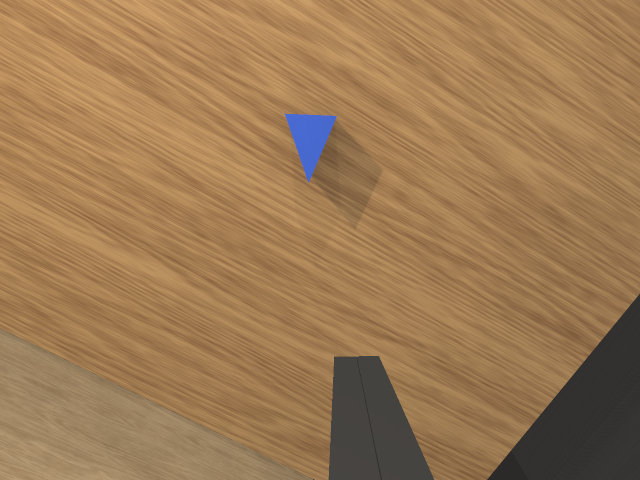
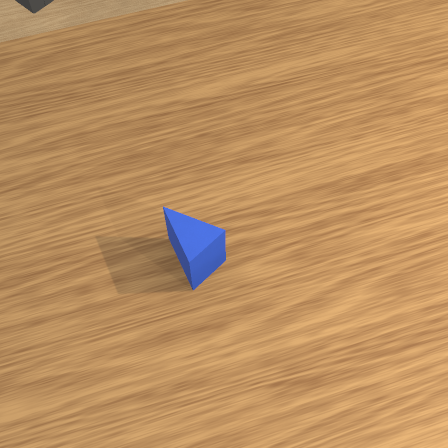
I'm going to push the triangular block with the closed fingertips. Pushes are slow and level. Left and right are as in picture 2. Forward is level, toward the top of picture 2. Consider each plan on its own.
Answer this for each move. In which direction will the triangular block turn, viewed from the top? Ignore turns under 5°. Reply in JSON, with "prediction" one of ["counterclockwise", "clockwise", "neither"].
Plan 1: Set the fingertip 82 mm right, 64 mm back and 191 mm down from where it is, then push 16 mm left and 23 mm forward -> {"prediction": "neither"}
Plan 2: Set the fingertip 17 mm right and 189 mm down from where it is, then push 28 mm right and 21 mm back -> {"prediction": "clockwise"}
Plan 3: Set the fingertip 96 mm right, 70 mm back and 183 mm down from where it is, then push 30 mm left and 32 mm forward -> {"prediction": "neither"}
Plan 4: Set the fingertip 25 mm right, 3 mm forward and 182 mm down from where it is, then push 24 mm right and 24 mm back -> {"prediction": "neither"}
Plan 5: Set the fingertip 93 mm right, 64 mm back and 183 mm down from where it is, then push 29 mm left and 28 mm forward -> {"prediction": "neither"}
